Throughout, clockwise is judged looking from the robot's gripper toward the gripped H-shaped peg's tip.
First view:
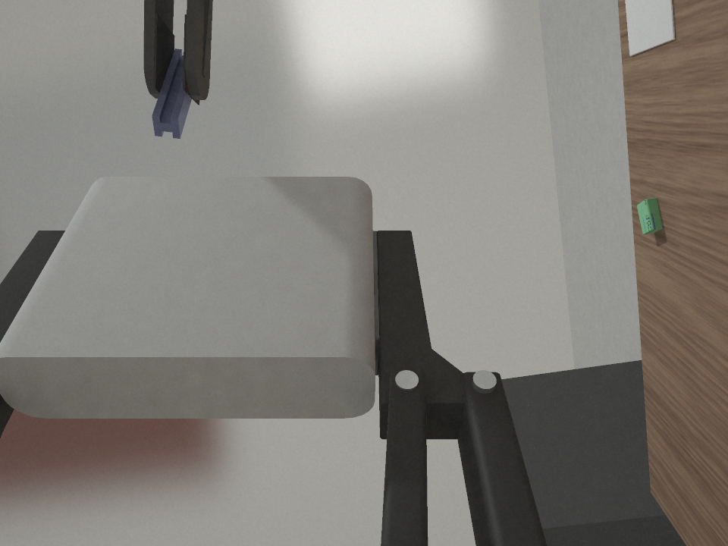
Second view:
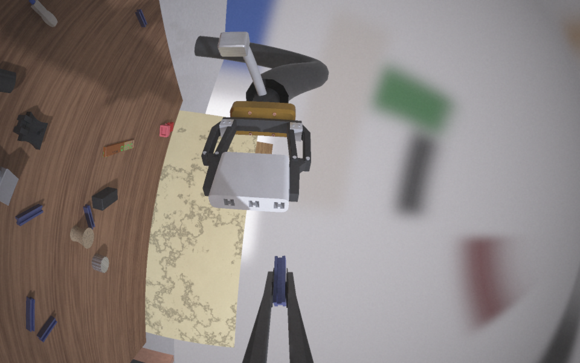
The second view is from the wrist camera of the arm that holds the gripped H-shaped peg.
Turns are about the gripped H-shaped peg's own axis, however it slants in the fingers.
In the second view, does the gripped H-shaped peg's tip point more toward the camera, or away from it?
Away

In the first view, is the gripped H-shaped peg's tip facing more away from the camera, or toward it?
Toward

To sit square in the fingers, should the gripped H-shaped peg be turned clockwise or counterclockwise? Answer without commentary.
Clockwise
